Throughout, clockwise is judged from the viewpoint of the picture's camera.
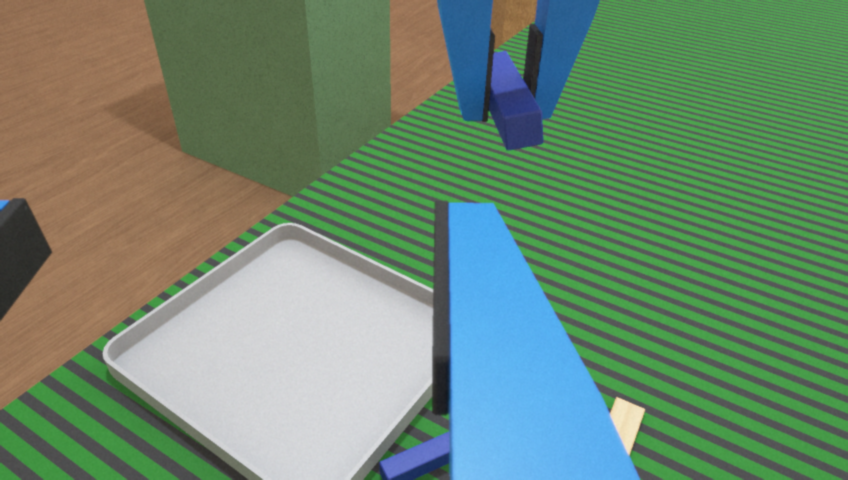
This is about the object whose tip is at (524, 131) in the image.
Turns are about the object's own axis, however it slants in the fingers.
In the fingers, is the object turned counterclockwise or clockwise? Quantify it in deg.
10° counterclockwise
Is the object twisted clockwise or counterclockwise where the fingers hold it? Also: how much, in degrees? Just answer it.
10° counterclockwise
